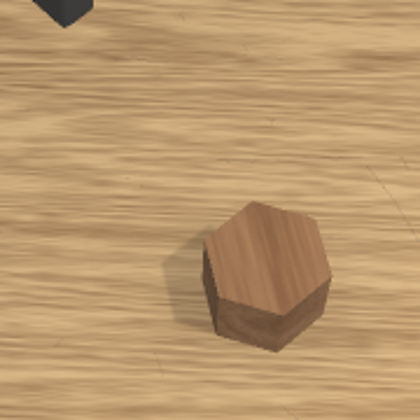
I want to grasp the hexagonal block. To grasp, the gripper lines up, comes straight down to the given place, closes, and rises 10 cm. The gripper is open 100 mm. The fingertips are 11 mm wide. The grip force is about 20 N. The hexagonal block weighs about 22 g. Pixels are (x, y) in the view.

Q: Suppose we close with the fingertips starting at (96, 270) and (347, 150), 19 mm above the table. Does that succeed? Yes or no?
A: No
